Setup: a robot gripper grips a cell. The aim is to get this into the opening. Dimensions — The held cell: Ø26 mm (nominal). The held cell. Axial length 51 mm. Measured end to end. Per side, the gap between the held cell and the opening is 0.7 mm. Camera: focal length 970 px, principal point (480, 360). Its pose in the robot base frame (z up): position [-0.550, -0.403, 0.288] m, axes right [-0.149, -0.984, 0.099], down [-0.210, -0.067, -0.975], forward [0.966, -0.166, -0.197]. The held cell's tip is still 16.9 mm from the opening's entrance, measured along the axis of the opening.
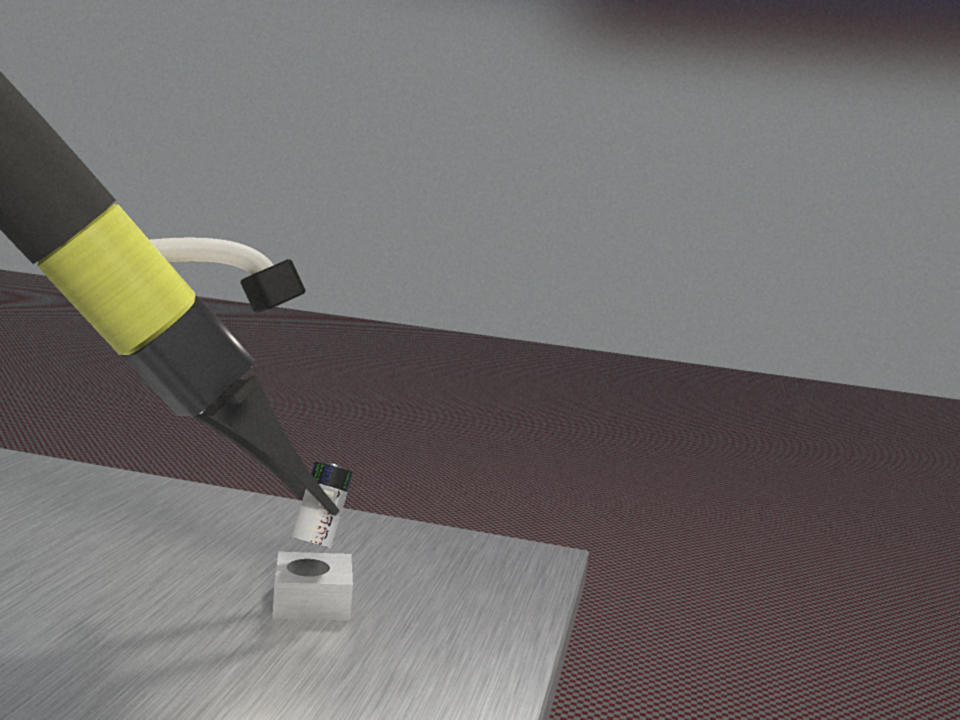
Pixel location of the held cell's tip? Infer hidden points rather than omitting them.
(311, 542)
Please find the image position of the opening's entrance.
(308, 567)
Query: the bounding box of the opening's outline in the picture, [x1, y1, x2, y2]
[286, 558, 329, 576]
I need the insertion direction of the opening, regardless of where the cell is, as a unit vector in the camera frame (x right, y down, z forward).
[-0.10, 0.98, 0.20]
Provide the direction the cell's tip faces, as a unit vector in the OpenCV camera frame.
[-0.26, 0.94, -0.21]
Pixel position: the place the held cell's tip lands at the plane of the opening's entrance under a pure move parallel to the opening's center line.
(309, 567)
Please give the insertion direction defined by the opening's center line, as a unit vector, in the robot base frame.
[0.00, 0.00, -1.00]
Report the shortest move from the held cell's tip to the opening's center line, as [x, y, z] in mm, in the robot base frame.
[0.4, 0.6, 0.0]
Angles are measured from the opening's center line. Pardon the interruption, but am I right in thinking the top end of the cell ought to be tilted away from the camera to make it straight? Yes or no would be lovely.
No
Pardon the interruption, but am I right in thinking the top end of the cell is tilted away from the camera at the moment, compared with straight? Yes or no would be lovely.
Yes
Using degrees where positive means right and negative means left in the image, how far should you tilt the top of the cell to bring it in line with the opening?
-13.1°
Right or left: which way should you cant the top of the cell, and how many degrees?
Left, 13.1 degrees
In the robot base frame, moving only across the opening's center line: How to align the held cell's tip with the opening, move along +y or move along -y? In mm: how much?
+y, 0.6 mm
